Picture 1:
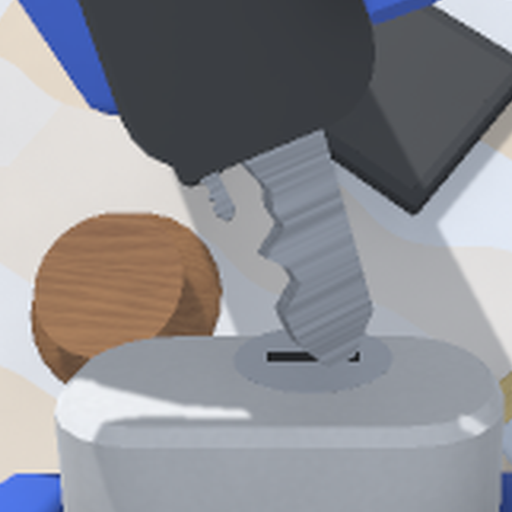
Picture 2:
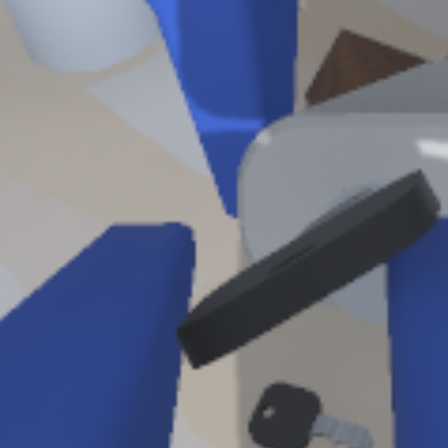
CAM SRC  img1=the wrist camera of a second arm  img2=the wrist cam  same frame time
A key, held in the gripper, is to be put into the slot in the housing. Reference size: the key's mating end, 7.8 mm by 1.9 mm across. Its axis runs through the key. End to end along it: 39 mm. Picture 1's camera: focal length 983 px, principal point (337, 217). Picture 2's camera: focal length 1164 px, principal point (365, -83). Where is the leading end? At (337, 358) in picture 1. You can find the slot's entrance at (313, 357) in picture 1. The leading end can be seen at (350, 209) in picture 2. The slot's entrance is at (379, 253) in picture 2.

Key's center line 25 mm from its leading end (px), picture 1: (248, 64)
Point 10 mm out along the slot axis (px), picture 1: (311, 246)
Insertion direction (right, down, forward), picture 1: [0.00, 0.96, 0.28]
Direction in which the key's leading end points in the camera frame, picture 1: [0.26, 0.90, 0.35]
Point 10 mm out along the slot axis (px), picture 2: (344, 282)
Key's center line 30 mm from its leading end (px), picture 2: (311, 265)
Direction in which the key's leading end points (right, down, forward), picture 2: [0.08, 0.11, 0.99]
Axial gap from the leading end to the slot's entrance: 2.0 mm
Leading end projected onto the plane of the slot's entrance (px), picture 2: (357, 204)
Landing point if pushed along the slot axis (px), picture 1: (337, 381)

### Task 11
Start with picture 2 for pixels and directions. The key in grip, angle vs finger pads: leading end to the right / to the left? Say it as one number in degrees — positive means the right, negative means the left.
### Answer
5

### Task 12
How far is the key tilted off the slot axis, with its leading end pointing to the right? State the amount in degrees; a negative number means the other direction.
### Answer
-14

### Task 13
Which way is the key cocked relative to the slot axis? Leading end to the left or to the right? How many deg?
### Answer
Left, 14 degrees

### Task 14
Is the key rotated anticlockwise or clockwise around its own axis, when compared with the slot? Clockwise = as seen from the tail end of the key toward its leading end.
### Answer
Anticlockwise

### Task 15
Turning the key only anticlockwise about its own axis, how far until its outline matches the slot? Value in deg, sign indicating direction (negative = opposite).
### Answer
-28

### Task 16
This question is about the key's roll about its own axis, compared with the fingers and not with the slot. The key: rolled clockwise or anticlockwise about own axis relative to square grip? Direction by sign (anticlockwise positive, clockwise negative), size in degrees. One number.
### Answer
29

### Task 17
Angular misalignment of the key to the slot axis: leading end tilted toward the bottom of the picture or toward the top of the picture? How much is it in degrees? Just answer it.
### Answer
Down, 6 degrees

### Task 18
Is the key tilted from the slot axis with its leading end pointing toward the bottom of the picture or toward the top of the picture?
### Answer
Down

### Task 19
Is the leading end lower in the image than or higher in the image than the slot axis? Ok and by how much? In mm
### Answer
Higher, 4.6 mm

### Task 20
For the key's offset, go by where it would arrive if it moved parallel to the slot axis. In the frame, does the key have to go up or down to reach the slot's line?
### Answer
It has to go down in the frame.
